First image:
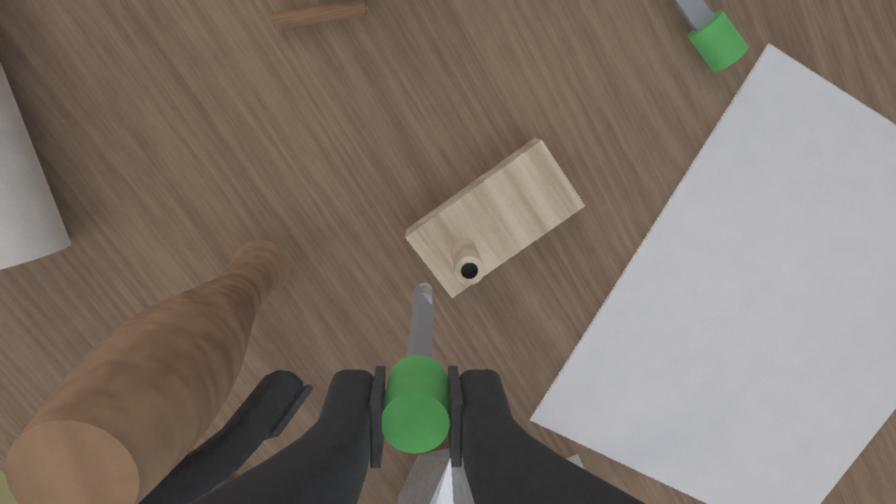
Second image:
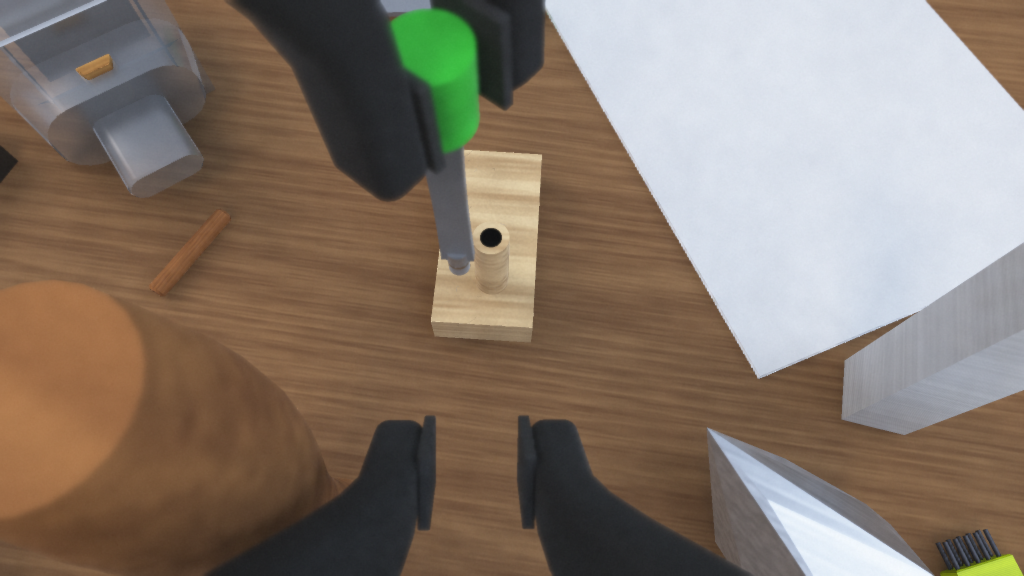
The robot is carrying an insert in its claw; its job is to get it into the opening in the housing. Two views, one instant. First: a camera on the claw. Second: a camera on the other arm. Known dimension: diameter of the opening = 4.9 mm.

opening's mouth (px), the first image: (469, 270)
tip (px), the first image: (424, 290)
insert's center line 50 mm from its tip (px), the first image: (417, 386)
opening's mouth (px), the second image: (490, 237)
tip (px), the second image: (459, 266)
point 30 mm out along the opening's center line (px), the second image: (488, 156)
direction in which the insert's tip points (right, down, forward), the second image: [-0.01, 0.37, 0.93]
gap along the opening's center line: 8.7 mm
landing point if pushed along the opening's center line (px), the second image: (462, 284)
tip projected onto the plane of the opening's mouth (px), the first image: (424, 279)
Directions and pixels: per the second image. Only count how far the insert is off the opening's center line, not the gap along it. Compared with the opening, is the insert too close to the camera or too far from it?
Too close
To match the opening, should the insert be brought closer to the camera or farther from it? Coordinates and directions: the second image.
Farther
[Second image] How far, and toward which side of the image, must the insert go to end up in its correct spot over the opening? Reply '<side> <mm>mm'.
right 7.0mm
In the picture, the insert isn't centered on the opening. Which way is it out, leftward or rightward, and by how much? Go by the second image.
Leftward, 7.0 mm
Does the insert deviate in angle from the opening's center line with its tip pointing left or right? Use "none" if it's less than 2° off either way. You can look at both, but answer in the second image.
none
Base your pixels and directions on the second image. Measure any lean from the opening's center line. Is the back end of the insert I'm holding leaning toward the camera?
Yes.
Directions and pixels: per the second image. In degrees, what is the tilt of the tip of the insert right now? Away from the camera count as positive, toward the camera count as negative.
+2°
